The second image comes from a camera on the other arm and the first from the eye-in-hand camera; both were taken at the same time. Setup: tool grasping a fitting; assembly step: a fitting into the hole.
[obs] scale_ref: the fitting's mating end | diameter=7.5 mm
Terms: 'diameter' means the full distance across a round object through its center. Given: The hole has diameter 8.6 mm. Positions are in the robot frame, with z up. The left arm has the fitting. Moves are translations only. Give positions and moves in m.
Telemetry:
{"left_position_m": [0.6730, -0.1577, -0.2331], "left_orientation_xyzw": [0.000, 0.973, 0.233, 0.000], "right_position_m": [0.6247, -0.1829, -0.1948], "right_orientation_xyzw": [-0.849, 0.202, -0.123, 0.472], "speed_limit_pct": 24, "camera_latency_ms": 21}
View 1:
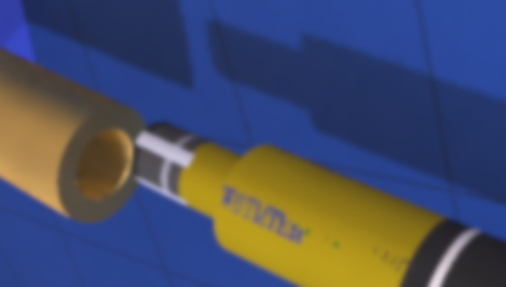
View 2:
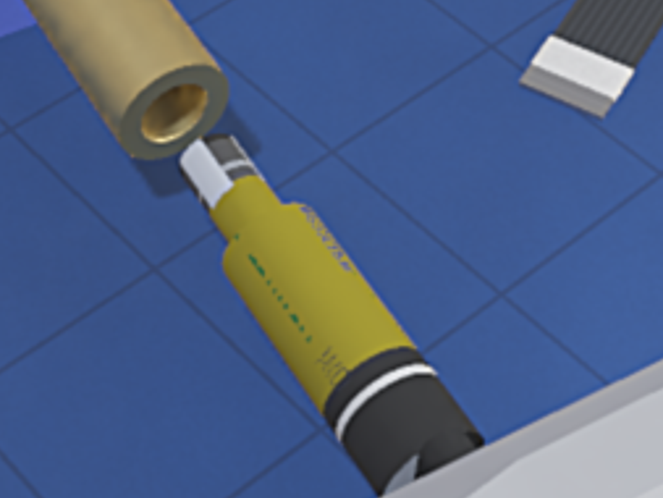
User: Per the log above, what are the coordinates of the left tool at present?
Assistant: [0.6730, -0.1577, -0.2331]

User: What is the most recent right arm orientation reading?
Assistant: [-0.849, 0.202, -0.123, 0.472]

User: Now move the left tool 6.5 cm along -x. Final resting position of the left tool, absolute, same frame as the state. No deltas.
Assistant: [0.6080, -0.1577, -0.2331]
